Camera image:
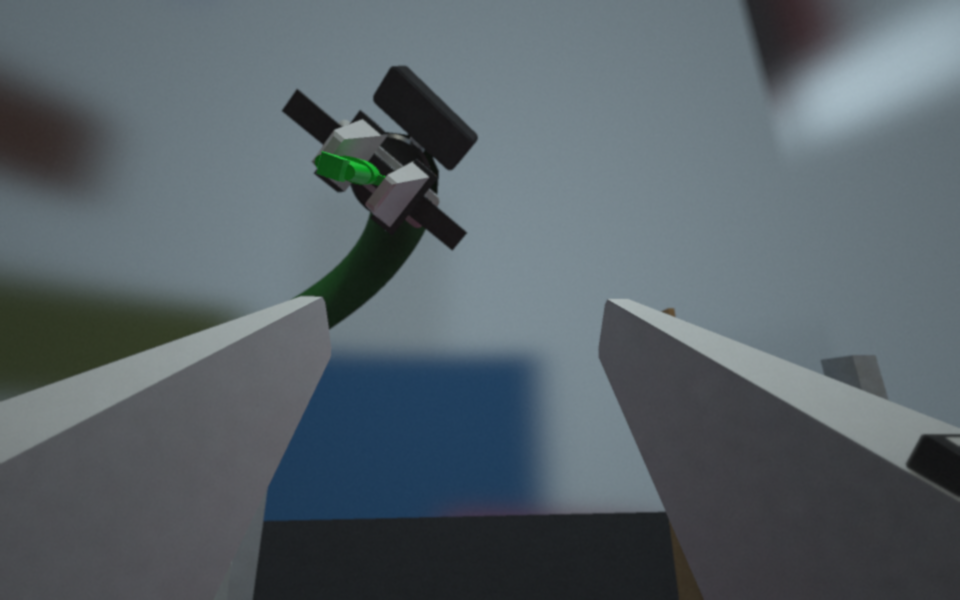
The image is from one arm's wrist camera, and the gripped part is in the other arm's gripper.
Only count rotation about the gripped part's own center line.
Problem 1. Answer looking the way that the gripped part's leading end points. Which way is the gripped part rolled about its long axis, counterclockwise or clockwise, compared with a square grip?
clockwise
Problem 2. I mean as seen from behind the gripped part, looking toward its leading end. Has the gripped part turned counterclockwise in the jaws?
no
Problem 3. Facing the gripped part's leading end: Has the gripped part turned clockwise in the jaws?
no
